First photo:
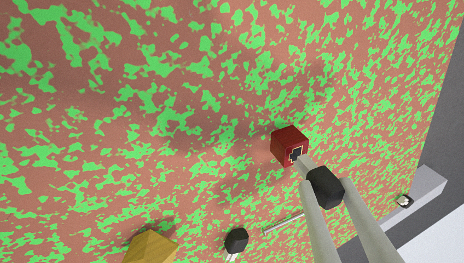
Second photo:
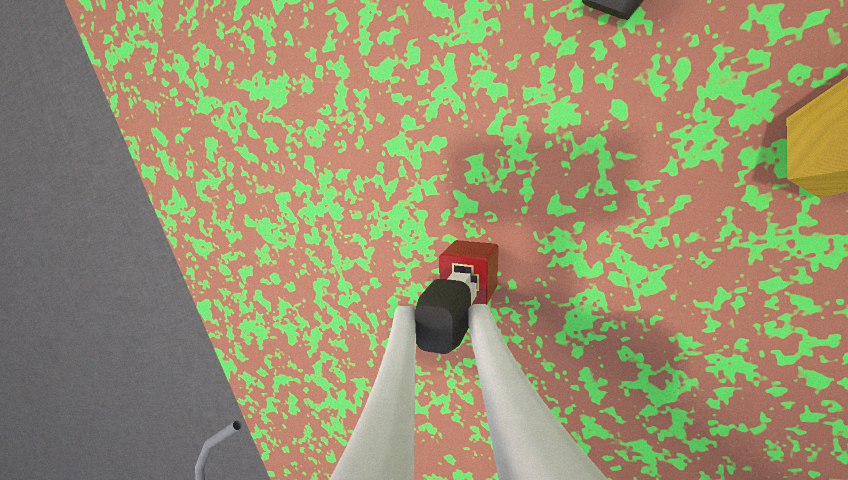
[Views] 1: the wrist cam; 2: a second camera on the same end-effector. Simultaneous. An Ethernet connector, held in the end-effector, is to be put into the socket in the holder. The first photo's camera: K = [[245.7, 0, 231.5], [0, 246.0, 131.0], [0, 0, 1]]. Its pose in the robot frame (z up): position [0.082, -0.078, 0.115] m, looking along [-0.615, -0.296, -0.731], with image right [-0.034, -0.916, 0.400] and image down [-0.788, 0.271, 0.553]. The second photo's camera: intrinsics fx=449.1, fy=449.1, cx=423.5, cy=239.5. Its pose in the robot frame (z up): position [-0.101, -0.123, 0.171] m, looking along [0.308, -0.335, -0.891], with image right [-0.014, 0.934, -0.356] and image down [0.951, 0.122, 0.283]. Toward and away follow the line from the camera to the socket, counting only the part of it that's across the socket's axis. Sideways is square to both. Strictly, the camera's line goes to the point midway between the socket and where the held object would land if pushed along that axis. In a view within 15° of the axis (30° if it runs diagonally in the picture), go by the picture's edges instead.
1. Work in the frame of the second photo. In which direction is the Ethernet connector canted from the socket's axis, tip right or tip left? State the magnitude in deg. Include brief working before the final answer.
Tip at (461, 287)
30 mm back along its center line: (437, 324)
If it were straight, that would be at (434, 324)
The difference has a component of 2.9 px right
At about 3.16 px/mm, that's 2.9 / 3.16 = 0.9 mm
Its tail end leans asin(0.9 / 30) = 2° that way, so its tip points left
So: Left, 2°
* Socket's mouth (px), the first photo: (296, 154)
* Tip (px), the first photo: (300, 161)
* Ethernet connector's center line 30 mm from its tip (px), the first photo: (330, 195)
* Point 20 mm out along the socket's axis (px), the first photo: (315, 174)
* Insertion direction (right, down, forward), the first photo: [-0.40, -0.55, 0.73]
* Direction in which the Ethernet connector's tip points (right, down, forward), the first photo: [-0.37, -0.57, 0.73]
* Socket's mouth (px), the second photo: (462, 280)
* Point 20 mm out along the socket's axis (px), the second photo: (446, 302)
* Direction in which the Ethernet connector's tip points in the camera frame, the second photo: [0.33, -0.28, 0.90]
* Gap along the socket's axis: 6.3 mm
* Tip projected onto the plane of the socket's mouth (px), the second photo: (466, 281)
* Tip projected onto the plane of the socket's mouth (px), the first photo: (294, 155)
